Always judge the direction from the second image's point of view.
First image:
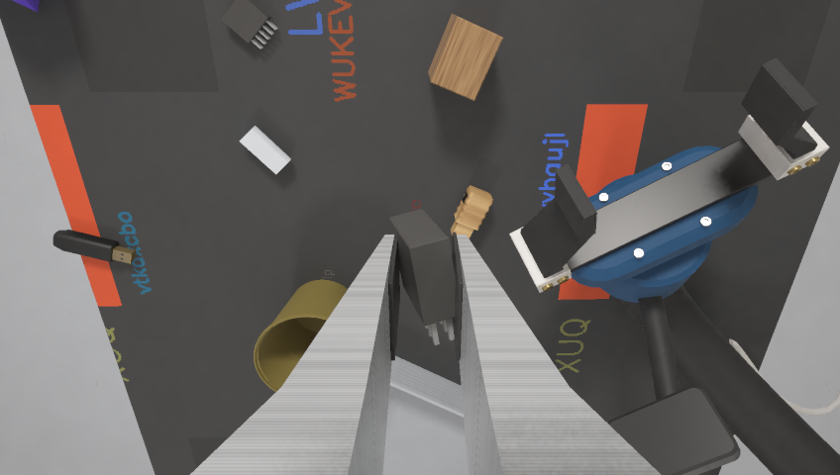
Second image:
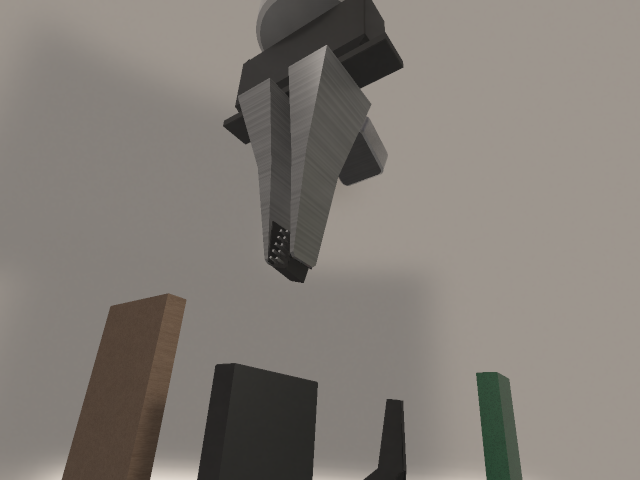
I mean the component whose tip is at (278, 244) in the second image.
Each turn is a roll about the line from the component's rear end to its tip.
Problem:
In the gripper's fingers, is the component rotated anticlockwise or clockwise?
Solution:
Clockwise
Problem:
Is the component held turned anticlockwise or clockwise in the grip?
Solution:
Clockwise
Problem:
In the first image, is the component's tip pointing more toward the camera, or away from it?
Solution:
Away
